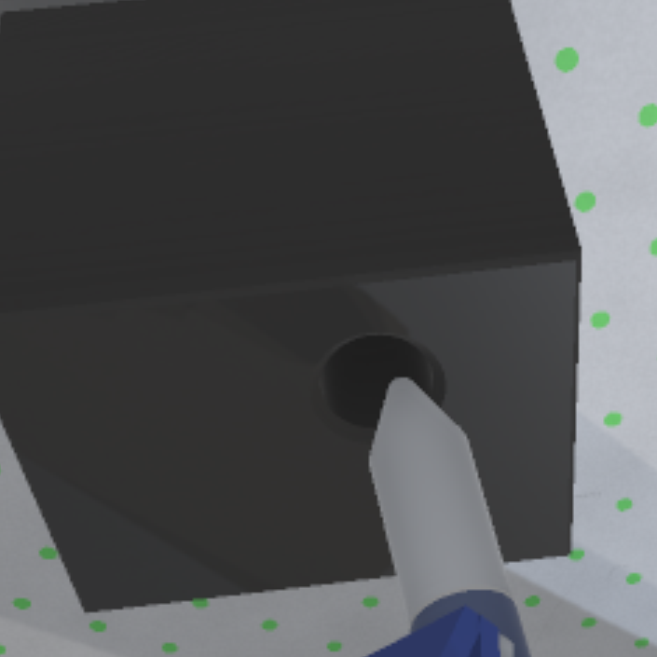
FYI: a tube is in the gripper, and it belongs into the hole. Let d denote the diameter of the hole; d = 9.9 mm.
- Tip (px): (400, 386)
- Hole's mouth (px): (378, 390)
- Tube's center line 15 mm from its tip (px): (438, 525)
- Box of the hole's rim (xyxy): [321, 342, 434, 435]
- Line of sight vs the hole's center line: 39 degrees
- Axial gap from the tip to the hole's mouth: 2 mm
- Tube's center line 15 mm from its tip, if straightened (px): (418, 510)
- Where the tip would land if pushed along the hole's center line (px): (399, 373)
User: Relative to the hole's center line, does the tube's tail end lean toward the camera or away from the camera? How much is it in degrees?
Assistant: Away, 8 degrees
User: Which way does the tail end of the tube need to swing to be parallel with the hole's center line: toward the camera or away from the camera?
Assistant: Toward
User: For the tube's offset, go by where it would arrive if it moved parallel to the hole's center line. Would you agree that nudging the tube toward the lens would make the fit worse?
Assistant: Yes
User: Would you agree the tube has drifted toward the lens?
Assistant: Yes
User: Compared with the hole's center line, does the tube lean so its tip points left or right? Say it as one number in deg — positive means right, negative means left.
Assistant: -5
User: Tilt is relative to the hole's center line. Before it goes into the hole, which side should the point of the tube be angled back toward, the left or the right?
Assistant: It should be angled back toward the right.
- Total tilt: 10 degrees
